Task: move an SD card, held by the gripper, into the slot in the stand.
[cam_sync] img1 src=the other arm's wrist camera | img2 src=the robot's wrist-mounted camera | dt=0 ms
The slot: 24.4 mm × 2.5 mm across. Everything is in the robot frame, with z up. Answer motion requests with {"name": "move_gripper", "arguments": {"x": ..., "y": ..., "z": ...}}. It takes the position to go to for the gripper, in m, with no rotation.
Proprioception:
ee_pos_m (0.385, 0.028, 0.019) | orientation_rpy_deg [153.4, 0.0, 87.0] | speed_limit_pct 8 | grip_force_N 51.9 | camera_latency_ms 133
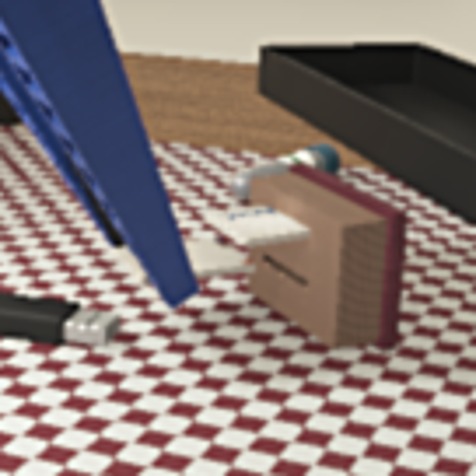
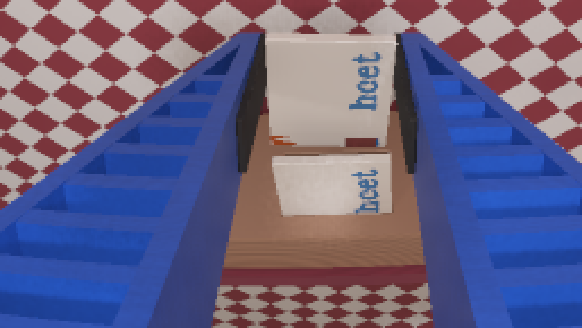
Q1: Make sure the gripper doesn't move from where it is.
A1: {"name": "move_gripper", "arguments": {"x": 0.385, "y": 0.028, "z": 0.019}}
